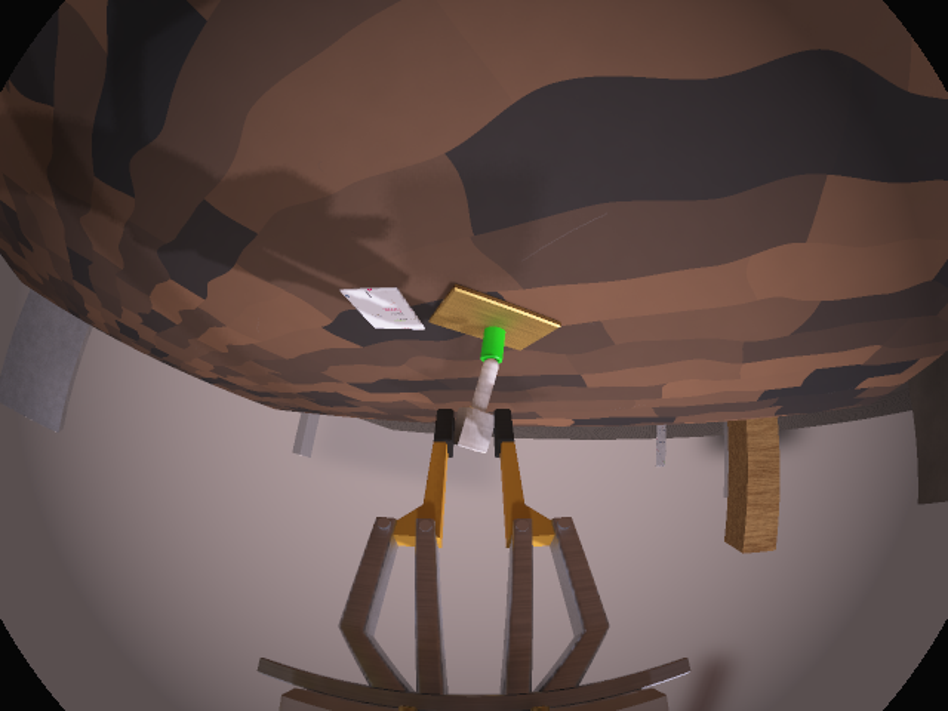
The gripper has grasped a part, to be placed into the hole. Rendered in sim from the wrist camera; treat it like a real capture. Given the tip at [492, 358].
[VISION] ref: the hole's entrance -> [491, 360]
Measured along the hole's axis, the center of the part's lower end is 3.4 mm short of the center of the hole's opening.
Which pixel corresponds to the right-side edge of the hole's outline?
[498, 361]

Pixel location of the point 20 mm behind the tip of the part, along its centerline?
[482, 396]

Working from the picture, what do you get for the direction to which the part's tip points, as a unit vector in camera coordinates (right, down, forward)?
[0.28, -0.92, 0.27]

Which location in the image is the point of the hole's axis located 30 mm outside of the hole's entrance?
[484, 414]

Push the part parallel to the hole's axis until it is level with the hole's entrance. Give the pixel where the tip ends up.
[493, 352]

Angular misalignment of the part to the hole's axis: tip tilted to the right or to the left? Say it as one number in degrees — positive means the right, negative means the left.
8

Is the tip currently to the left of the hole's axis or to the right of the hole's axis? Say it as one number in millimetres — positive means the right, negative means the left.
0.7

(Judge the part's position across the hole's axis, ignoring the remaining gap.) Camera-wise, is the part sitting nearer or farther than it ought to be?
nearer

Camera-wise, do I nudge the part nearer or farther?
farther

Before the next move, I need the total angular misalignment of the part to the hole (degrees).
10
